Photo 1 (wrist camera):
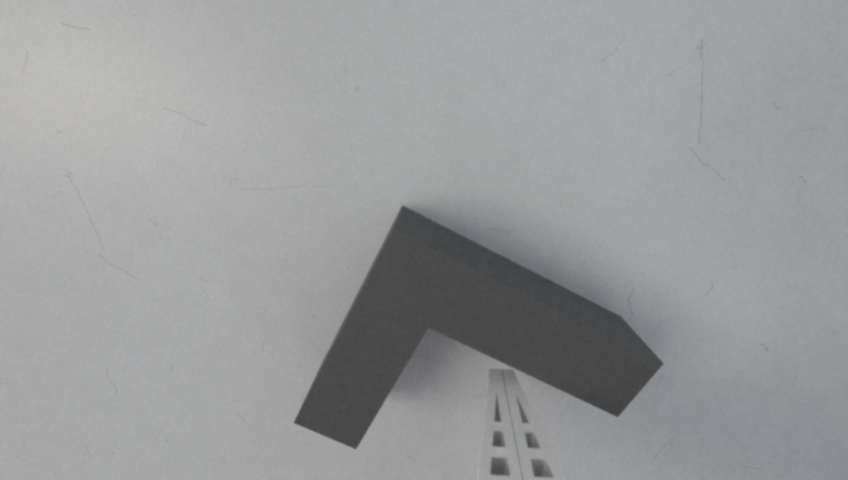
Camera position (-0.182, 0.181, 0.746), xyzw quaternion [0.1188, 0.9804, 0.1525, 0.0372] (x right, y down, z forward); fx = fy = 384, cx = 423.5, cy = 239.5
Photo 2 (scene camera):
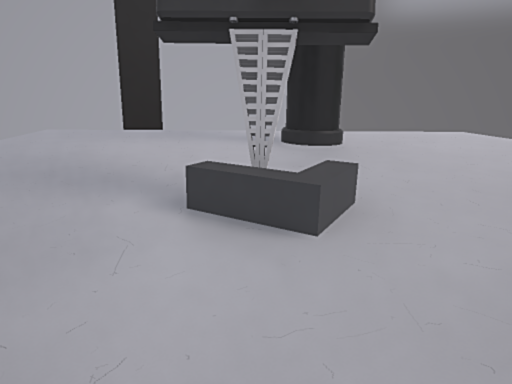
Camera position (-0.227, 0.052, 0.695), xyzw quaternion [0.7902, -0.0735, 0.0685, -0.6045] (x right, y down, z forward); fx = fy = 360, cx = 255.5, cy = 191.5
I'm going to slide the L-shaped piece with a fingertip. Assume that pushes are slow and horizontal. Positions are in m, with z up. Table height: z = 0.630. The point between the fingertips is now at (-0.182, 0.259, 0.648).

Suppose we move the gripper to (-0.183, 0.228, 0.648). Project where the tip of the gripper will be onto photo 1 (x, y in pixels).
(485, 286)

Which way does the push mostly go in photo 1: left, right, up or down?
up

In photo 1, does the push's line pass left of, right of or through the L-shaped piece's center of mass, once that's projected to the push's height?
Right of it

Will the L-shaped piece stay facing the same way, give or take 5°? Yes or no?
No
